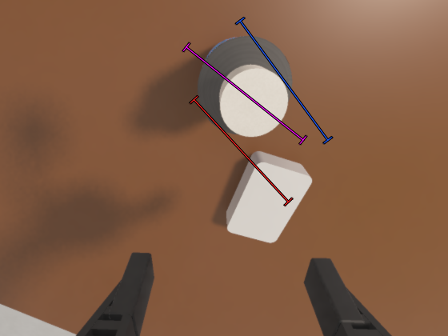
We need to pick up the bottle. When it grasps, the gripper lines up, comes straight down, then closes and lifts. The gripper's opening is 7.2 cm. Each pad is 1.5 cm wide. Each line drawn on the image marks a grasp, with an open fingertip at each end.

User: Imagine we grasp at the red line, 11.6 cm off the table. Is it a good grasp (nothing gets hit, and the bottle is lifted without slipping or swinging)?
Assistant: No.
